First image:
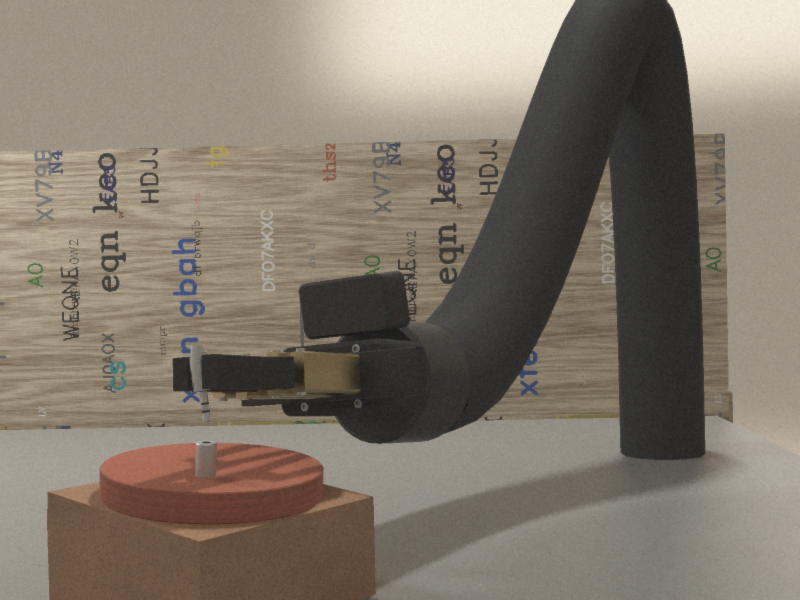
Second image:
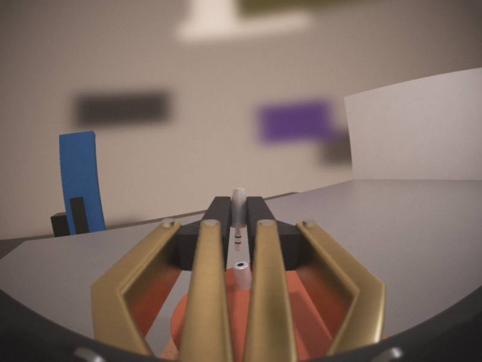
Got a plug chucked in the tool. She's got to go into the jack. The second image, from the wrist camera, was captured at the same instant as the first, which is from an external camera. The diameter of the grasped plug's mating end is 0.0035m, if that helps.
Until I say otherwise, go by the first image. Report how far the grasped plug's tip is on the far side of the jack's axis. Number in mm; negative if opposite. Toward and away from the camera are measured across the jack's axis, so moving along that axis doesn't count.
0
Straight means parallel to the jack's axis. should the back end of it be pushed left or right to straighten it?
right
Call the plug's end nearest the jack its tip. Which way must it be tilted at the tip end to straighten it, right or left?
left
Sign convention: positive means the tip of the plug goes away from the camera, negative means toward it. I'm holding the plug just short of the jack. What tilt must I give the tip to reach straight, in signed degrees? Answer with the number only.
8
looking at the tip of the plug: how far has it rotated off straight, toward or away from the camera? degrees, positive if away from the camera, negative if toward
-8°
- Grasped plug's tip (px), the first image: [207, 421]
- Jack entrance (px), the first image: [206, 442]
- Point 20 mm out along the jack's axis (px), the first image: [207, 398]
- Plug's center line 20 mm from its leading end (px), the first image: [201, 377]
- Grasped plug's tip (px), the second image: [237, 250]
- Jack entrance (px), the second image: [240, 264]
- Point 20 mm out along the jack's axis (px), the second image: [234, 232]
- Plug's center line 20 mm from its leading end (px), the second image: [238, 215]
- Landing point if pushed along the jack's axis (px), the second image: [240, 264]
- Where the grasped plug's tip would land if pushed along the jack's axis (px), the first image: [206, 442]
